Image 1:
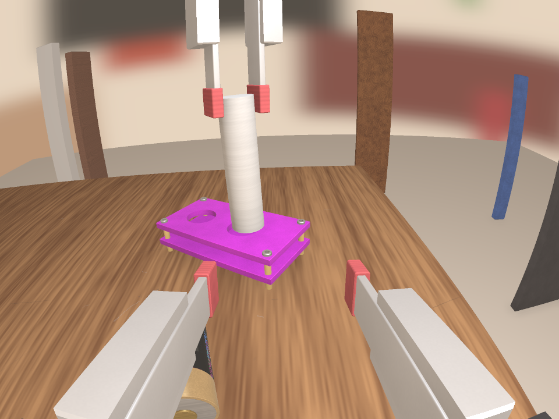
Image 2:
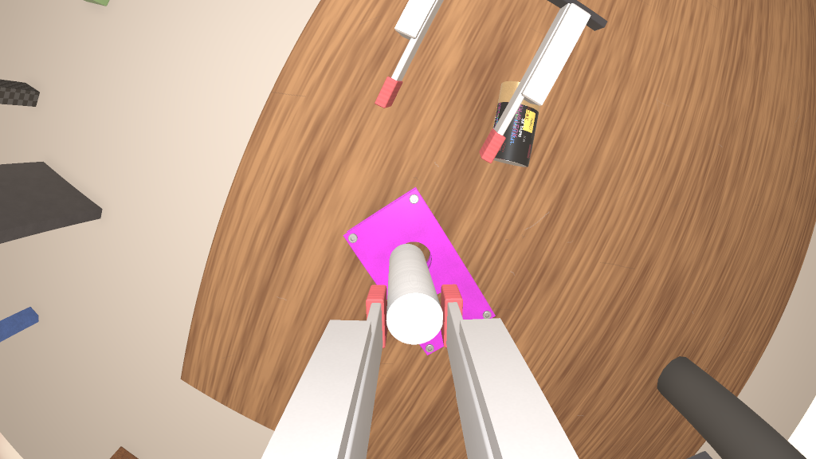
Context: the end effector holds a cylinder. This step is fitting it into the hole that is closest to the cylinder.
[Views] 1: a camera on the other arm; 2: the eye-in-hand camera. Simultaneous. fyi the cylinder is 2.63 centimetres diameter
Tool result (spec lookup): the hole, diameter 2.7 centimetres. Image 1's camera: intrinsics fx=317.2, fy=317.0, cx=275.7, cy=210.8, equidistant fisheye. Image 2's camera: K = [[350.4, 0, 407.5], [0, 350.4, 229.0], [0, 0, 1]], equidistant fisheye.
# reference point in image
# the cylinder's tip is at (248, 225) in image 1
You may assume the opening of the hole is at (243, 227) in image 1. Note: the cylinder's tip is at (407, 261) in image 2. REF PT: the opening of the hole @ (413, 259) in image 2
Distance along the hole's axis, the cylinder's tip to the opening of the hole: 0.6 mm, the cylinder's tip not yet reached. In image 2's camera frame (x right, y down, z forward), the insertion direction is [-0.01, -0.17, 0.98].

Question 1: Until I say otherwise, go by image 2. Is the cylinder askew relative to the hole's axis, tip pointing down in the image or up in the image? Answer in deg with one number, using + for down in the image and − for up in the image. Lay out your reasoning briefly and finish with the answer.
Tip at (407, 261)
50 mm back along its center line: (410, 282)
If it were straight, that would be at (407, 282)
The difference has a component of 0.0 px down in the image
At about 1.57 px/mm, that's 0.0 / 1.57 = 0.0 mm
Its rear end leans asin(0.0 / 50) = 0° that way
So: 0
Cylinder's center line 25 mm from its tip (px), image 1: (245, 197)
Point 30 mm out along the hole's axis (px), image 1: (240, 193)
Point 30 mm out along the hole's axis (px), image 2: (414, 271)
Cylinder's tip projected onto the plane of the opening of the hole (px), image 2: (407, 260)
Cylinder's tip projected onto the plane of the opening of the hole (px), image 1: (248, 225)
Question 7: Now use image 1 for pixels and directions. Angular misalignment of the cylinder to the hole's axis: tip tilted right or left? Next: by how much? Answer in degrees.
2 degrees right
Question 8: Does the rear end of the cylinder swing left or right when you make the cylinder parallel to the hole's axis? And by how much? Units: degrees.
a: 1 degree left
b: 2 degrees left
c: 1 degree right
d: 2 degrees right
d
